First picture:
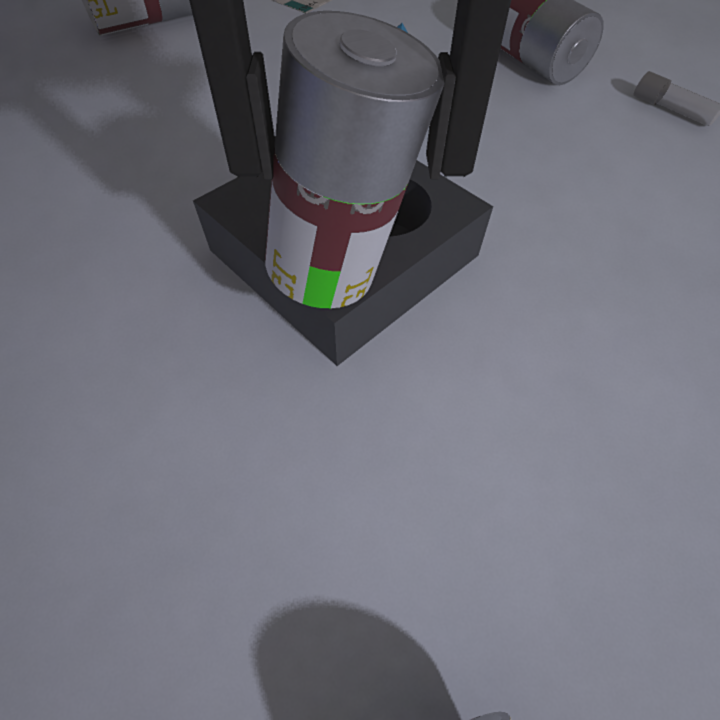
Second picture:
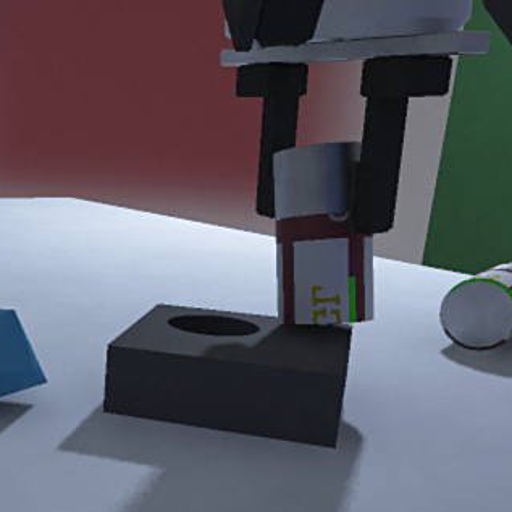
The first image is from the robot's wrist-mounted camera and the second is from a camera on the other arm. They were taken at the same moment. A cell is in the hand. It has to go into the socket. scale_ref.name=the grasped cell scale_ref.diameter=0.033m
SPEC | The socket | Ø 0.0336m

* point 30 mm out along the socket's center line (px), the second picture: (221, 242)
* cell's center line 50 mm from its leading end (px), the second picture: (322, 181)
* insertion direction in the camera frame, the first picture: [-0.01, 0.53, 0.85]
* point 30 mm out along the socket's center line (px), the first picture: (389, 119)
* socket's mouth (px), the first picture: (383, 203)
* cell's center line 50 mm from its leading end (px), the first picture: (355, 105)
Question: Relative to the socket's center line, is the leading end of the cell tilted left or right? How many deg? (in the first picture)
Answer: left, 12°
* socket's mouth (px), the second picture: (213, 325)
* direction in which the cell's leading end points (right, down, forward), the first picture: [-0.22, 0.52, 0.82]
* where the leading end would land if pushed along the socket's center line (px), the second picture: (323, 331)
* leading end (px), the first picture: (320, 266)
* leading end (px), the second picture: (324, 322)
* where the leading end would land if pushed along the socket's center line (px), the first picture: (320, 274)
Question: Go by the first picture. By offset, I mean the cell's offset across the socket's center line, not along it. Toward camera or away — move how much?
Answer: 34 mm away from the camera.
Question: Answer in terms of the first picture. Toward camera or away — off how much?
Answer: 34 mm toward the camera.
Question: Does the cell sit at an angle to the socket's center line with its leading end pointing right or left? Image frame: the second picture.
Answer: right
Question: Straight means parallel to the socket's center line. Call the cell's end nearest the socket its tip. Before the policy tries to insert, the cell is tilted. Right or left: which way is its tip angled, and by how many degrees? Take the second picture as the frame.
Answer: Right, 8 degrees
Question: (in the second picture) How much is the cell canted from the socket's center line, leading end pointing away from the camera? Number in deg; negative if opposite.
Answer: -9
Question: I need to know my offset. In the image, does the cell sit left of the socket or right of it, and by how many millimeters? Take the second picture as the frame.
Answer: Right of it, 39 mm
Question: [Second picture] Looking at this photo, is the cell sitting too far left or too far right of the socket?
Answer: It's sitting too far right.
